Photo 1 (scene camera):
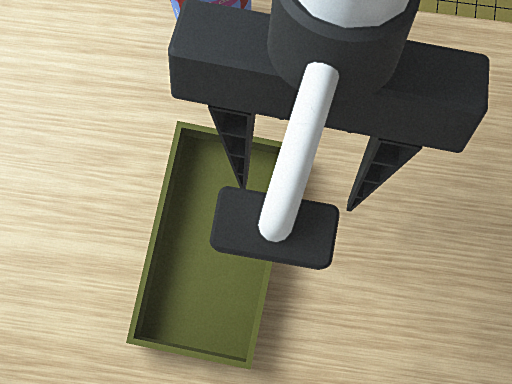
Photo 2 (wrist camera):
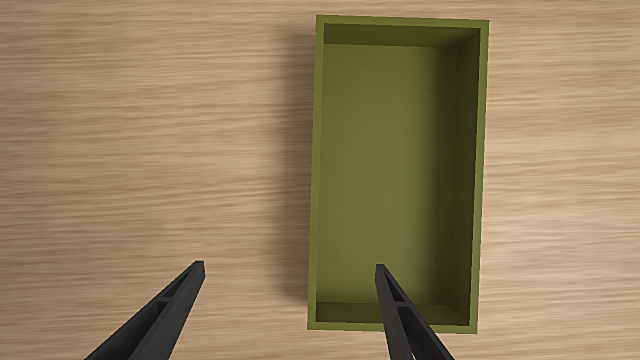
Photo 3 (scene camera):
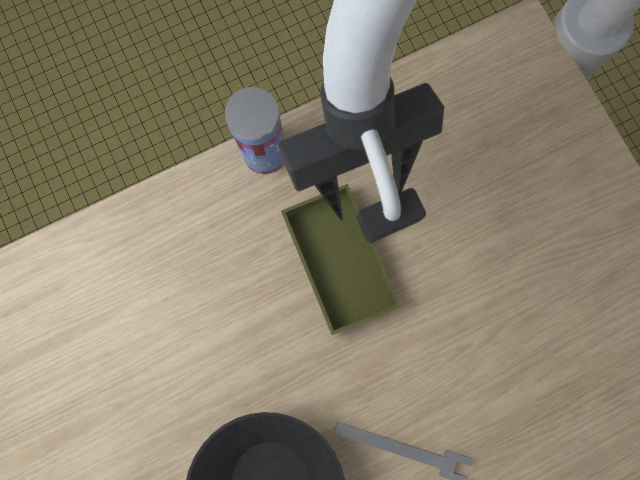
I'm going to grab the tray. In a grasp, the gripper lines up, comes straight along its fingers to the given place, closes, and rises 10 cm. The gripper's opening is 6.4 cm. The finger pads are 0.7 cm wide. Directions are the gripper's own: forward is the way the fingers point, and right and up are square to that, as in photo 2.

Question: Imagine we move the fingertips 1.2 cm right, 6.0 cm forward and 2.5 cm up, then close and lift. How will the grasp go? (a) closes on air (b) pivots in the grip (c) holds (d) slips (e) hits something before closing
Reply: c

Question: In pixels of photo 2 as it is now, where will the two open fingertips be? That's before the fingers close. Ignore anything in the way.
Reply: (260, 157) and (384, 160)

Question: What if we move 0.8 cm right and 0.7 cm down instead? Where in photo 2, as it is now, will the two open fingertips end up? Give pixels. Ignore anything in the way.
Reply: (228, 285) and (395, 288)

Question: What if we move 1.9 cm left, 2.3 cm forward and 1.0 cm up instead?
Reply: (175, 215) and (325, 218)

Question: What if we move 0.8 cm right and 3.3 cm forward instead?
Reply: (244, 225) and (380, 228)

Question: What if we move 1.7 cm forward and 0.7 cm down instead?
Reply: (219, 258) and (368, 261)

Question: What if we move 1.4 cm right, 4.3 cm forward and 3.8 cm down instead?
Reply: (265, 278) and (383, 280)

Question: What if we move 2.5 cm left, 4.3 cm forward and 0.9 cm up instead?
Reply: (180, 198) and (312, 201)

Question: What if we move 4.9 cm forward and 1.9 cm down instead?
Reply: (238, 241) and (358, 243)
